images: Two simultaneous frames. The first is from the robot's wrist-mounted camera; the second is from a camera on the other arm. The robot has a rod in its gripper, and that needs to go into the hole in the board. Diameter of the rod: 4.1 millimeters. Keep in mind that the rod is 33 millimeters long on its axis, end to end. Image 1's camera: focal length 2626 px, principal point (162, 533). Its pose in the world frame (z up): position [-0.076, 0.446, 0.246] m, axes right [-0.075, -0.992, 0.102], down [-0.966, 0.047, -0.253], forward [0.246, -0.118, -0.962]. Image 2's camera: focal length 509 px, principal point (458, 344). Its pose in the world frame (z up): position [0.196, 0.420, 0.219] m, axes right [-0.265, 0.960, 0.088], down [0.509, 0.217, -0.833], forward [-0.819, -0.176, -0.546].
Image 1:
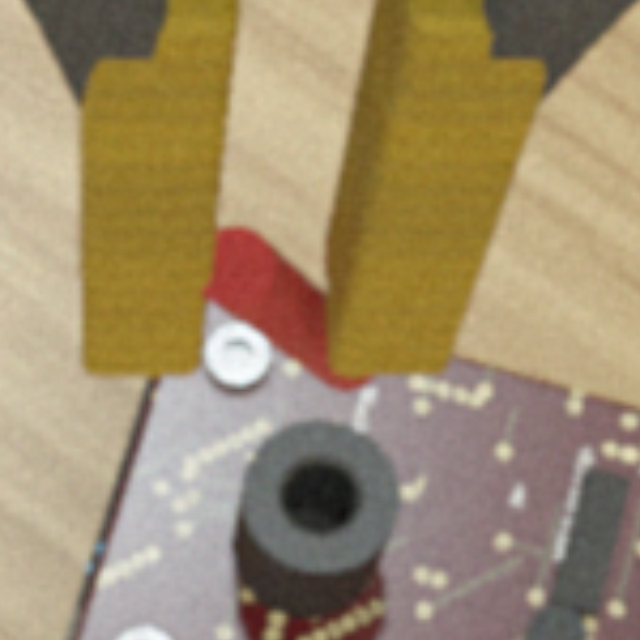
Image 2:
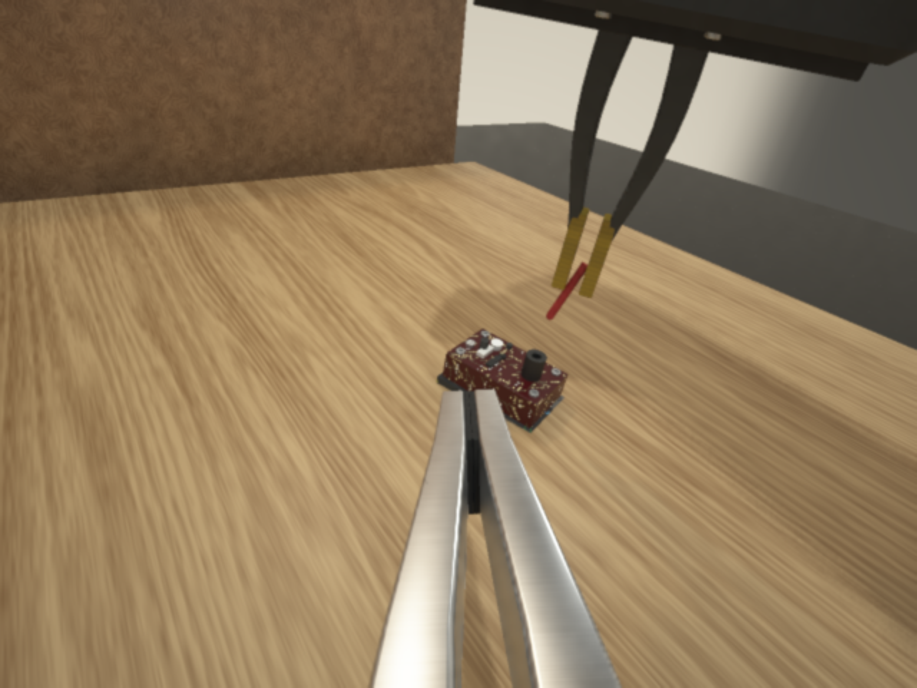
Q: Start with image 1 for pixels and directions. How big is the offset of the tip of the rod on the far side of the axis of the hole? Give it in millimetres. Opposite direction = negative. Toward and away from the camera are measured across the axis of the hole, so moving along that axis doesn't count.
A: 1.2
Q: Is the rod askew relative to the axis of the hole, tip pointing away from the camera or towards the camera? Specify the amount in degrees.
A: 15.2° away
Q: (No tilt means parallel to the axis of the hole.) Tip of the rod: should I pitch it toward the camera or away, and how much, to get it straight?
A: Toward, 15.2°
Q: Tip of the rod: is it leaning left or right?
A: Right.
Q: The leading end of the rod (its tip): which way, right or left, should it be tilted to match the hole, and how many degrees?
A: Left, 12.2°
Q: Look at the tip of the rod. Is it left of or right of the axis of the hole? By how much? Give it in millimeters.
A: 0.4 mm left
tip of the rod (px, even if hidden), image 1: (352, 362)
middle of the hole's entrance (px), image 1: (320, 494)
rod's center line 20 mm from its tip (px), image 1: (285, 308)
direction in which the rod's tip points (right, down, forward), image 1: [0.25, 0.08, 0.97]
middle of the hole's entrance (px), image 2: (536, 355)
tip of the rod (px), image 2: (547, 319)
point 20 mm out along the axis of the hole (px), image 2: (546, 324)
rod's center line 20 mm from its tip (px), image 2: (570, 286)
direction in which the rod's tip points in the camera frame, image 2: [-0.46, 0.76, 0.45]
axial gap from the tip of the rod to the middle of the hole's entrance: 23.7 mm
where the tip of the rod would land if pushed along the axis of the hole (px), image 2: (536, 356)
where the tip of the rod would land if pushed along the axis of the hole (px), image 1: (319, 477)
